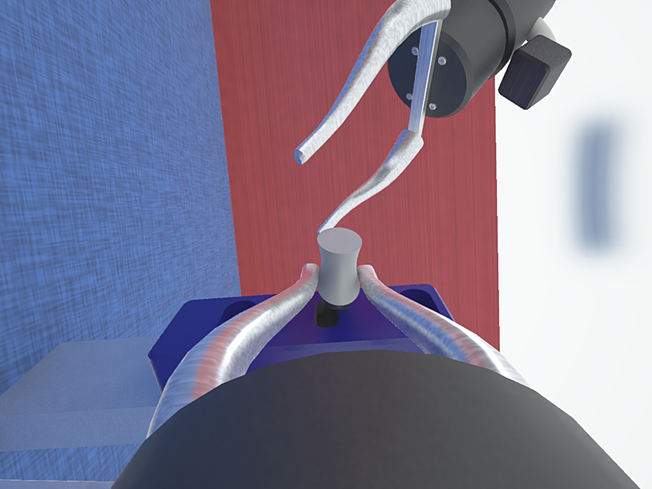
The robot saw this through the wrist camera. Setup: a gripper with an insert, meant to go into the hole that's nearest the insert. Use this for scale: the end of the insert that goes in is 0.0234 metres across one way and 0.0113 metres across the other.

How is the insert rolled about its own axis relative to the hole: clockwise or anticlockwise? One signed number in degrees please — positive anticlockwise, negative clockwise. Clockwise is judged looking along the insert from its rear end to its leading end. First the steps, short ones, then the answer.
Across its leading end, its midline runs from (326, 299) to (348, 299)
Matched to the hole, that would run from (326, 299) to (348, 299)
So it's rolled about 0°
Answer: 0

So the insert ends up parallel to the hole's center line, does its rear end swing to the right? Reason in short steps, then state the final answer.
Leading end at (337, 299)
20 mm back along its center line: (338, 259)
If it were straight, that would be at (334, 261)
The difference has a component of 4.7 px to the right
At about 2.19 px/mm, that's 4.7 / 2.19 = 2.1 mm
Its rear end leans asin(2.1 / 20) = 6° that way, so its leading end points to the left
Answer: no

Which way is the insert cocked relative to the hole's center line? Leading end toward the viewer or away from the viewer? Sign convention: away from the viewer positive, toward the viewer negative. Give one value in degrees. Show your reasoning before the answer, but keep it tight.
If it were straight, the insert would be seen about 58° from end-on
It's seen about 67° from end-on
Its rear end leans 67 - 58 = 9° away from the viewer, so its leading end points toward the viewer
Answer: -9

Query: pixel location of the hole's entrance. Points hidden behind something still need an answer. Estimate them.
(327, 312)

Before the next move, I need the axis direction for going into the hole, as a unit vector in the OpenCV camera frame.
[0.07, 0.92, 0.38]

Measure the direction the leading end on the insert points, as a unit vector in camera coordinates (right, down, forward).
[-0.03, 0.97, 0.24]

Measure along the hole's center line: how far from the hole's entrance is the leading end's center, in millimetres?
7.0 mm
